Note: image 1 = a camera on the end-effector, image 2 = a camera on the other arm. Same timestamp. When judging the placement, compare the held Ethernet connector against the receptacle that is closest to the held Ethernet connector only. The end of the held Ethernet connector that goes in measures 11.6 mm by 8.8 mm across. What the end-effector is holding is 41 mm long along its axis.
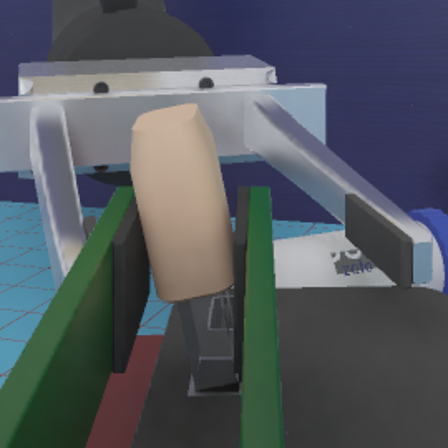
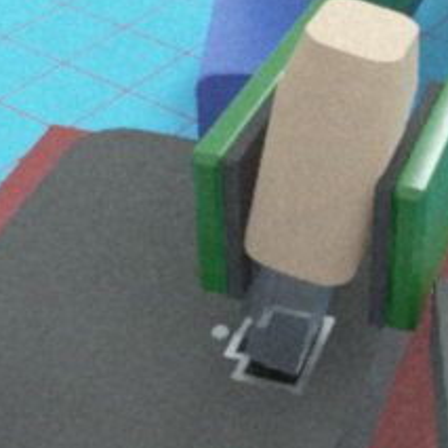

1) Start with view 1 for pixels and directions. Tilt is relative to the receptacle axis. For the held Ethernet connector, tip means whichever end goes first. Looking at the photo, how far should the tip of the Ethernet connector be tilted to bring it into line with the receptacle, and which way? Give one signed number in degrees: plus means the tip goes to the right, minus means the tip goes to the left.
-11°
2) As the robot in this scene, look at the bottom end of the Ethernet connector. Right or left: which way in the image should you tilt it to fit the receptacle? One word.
left
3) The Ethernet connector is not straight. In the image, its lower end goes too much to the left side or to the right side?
right
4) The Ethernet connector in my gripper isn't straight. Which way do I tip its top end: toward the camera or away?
Away from the camera.
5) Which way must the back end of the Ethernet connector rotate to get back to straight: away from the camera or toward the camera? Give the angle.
Away from the camera, 7°
